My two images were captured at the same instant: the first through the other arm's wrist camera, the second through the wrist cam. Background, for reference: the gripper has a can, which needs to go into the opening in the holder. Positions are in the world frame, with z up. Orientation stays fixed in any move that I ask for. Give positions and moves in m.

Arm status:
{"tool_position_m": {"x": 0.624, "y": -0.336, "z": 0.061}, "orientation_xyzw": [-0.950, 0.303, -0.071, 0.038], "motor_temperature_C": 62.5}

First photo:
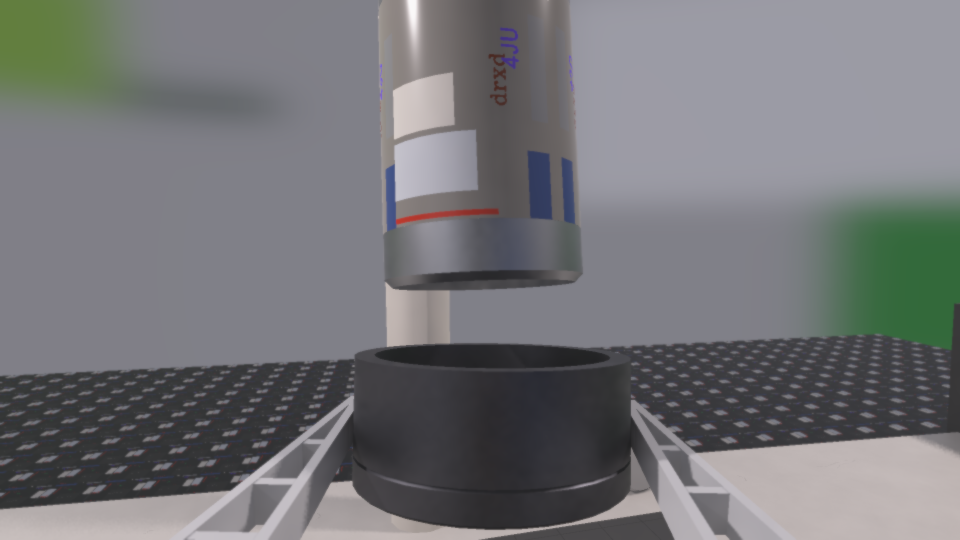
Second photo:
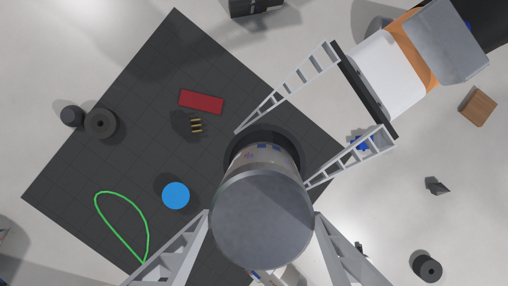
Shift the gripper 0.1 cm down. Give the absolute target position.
{"x": 0.624, "y": -0.336, "z": 0.060}
